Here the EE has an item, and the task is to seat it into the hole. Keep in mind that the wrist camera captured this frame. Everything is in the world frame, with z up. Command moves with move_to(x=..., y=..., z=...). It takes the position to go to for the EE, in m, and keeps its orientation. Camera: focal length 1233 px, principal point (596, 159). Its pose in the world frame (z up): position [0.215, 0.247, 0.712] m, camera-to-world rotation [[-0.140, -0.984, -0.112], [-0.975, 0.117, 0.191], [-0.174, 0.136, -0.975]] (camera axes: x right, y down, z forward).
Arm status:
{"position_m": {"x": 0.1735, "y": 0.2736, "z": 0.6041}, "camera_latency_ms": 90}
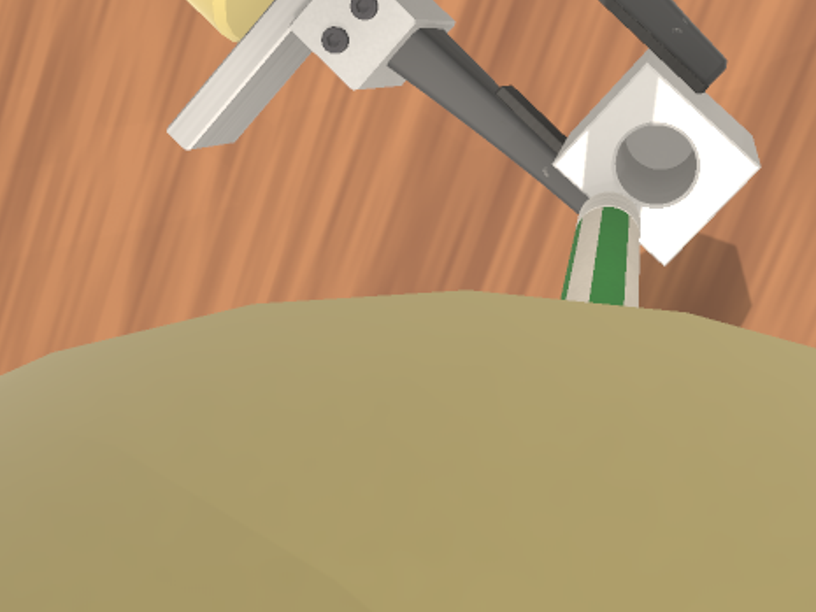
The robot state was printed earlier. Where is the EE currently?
{"x": 0.1735, "y": 0.2736, "z": 0.6041}
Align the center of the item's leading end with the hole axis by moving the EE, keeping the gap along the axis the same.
move_to(x=0.1813, y=0.2649, z=0.6038)
